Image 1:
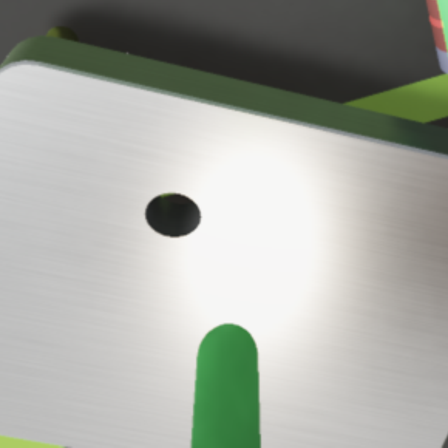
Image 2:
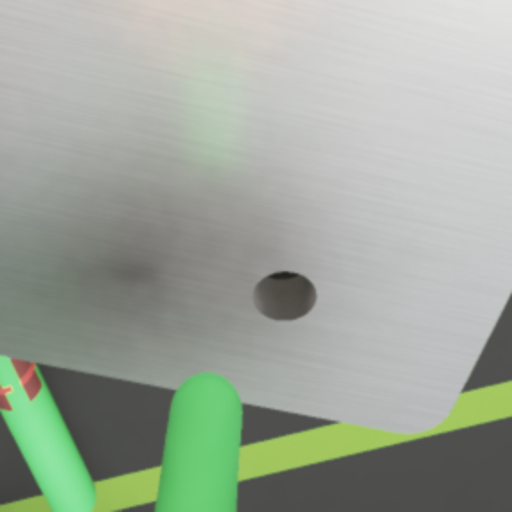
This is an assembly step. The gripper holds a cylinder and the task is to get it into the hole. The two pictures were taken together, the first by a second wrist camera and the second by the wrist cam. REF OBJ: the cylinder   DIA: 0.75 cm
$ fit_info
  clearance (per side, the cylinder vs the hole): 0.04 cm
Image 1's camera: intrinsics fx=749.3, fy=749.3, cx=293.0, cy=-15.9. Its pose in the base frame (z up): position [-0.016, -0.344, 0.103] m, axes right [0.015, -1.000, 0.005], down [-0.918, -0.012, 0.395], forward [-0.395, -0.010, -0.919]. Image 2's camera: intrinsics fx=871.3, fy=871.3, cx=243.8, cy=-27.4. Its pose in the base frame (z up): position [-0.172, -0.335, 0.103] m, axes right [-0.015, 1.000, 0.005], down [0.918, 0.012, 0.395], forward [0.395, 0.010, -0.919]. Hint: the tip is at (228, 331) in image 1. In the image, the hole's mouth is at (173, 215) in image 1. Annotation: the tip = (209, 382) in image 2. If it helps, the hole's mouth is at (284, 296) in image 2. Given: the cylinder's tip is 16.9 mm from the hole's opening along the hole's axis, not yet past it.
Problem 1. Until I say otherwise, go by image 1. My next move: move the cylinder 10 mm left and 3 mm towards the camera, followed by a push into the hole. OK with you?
Not yet. Swing the cylinder's tail end 3° left, pivoting on its tip. Then make that move, and push it straight in.
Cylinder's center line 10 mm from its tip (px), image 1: (226, 403)
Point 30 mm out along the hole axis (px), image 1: (133, 404)
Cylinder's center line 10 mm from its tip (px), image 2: (200, 466)
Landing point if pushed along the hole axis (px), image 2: (213, 272)
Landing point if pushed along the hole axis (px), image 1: (236, 237)
